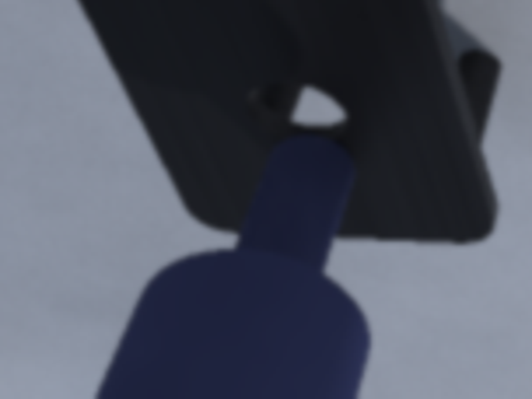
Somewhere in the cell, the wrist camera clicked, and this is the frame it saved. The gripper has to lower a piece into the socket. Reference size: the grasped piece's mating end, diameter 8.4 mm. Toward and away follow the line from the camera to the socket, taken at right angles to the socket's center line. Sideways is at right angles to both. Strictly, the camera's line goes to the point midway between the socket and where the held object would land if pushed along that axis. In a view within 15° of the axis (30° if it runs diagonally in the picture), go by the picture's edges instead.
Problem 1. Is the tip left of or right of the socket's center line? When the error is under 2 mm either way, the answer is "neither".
Right
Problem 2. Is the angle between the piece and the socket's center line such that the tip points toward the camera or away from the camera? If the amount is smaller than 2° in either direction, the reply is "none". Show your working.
If it were straight, the piece would be seen about 61° from end-on
It's seen about 51° from end-on
Its back end leans 61 - 51 = 10° toward the camera, so its tip points away from the camera
=> Away
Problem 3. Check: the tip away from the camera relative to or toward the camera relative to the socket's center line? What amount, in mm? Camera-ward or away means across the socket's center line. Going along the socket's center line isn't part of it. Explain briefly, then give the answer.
Tip at (313, 164), socket at (296, 114)
Gap along the axis ≈ 0.8 mm
Pushed straight in, it lands at (315, 157)
Its miss has a component of 36.0 px away from the camera
Scale that way ≈ 5.78 px/mm
Offset = 36.0 / 5.78 = 6.2 mm
=> Away, 6.2 mm
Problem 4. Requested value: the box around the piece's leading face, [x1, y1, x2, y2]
[272, 135, 353, 193]
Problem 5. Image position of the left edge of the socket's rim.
(247, 99)
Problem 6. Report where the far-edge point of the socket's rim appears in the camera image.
(287, 140)
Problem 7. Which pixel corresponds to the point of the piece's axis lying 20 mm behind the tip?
(244, 356)
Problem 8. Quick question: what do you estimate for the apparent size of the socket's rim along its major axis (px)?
102 px
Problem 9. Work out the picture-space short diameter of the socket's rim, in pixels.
56 px
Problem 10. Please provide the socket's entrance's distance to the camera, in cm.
15.3 cm
